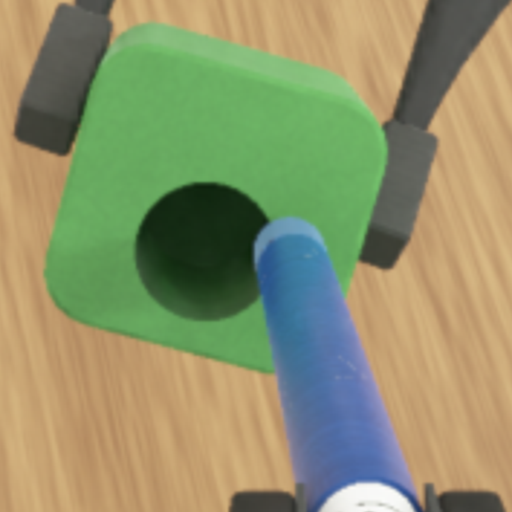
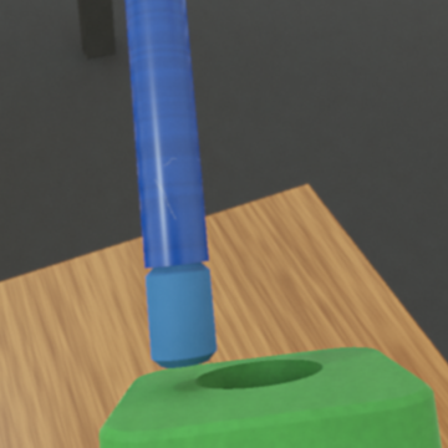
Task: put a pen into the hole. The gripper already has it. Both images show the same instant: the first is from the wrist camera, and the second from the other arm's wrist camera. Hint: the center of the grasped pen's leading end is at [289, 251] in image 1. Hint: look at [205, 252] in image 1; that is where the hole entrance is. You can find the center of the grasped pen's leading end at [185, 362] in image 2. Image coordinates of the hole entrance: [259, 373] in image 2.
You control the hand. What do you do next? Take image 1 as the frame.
Move the pen 9 mm left. Then guide it straight in.
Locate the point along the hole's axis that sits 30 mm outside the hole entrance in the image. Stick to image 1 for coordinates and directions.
[207, 305]
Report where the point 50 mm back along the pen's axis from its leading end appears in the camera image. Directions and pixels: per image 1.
[317, 353]
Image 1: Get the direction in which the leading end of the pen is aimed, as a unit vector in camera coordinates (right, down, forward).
[-0.04, -0.21, 0.98]
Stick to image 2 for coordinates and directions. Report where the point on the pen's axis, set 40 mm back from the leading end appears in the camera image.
[158, 40]
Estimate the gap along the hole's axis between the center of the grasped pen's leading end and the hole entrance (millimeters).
3 mm
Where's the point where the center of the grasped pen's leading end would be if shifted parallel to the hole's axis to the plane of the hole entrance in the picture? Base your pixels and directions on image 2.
[187, 387]
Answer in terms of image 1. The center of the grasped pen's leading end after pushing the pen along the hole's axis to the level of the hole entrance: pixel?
[287, 246]
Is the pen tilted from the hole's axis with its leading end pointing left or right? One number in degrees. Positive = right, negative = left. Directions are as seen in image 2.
0
